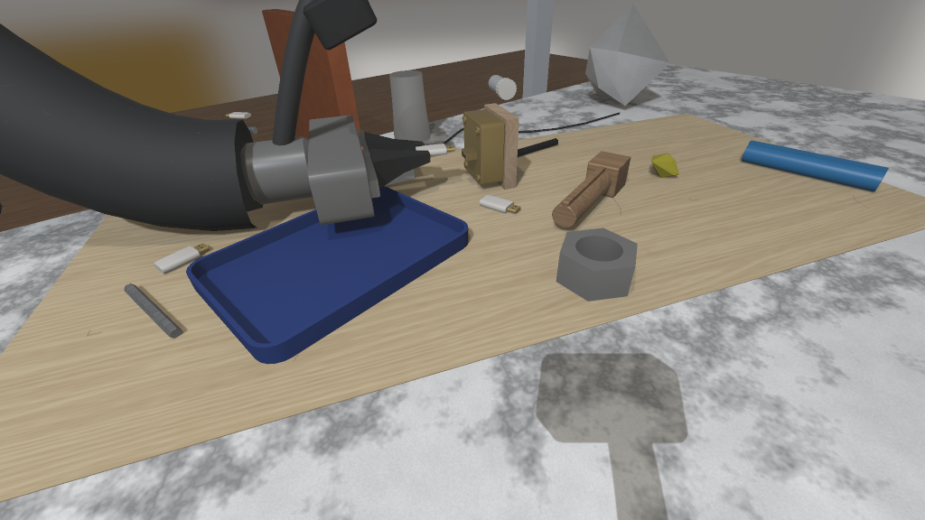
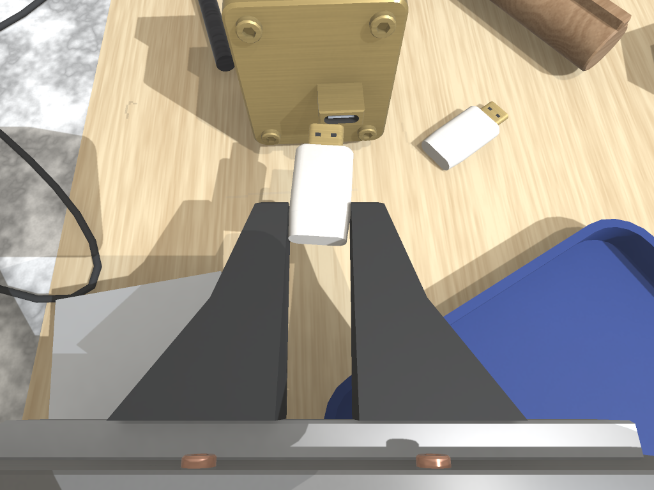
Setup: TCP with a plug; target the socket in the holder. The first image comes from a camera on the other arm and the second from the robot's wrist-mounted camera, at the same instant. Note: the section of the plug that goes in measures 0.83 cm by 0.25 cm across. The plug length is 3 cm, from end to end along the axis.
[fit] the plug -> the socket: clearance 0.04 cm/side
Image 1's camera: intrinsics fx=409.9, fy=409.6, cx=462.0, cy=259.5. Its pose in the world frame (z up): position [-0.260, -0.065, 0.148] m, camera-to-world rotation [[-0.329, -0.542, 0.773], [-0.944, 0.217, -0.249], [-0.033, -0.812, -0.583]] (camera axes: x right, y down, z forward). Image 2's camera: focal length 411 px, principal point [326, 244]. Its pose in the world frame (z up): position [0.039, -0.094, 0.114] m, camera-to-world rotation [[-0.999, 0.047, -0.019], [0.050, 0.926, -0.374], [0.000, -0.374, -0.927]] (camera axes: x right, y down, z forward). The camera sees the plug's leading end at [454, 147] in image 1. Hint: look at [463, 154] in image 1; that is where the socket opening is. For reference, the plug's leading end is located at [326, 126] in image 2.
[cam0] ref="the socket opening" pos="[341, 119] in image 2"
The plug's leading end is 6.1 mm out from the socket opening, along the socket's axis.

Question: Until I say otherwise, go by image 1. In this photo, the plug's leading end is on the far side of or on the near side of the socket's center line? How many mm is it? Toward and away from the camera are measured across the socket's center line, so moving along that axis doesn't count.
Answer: 2 mm to the far side
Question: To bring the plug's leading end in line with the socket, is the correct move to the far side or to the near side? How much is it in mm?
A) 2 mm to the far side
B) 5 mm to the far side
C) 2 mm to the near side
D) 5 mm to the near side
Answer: C
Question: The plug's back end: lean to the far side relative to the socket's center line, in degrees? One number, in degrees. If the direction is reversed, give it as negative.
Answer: 6
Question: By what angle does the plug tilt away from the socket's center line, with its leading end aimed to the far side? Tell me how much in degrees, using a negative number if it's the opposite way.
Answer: -6
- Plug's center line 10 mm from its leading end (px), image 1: [441, 149]
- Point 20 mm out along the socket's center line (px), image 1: [439, 158]
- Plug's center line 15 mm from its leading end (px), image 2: [322, 180]
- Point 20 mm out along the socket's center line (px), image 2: [346, 187]
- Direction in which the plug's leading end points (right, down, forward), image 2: [0.07, -0.92, 0.38]
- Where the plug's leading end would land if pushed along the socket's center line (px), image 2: [325, 106]
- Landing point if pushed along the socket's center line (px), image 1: [461, 146]
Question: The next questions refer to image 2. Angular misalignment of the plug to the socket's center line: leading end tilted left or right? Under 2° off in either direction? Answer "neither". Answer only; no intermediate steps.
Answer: Right
